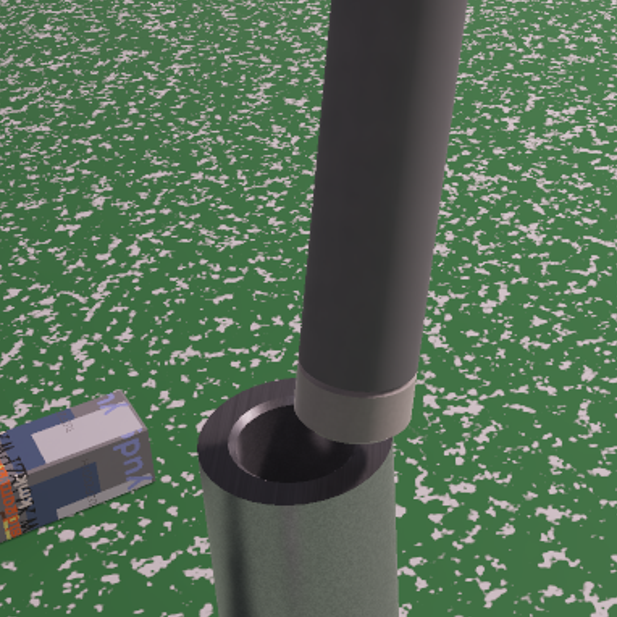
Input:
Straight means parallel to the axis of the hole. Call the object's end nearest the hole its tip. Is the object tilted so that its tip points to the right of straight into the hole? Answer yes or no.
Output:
no
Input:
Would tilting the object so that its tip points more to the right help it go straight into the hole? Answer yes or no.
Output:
yes
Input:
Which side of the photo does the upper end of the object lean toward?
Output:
The right.
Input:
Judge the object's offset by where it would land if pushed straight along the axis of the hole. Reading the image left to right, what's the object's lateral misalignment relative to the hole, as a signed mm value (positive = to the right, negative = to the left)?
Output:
+9.2 mm
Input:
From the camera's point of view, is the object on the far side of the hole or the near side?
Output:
The near side
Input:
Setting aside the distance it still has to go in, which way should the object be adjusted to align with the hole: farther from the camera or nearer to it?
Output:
Farther
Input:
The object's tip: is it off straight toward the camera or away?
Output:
Toward, by 5°.
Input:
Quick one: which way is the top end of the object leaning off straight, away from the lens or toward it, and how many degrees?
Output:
Away from the lens, 5°
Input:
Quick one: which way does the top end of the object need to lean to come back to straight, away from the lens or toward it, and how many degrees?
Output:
Toward the lens, 5°
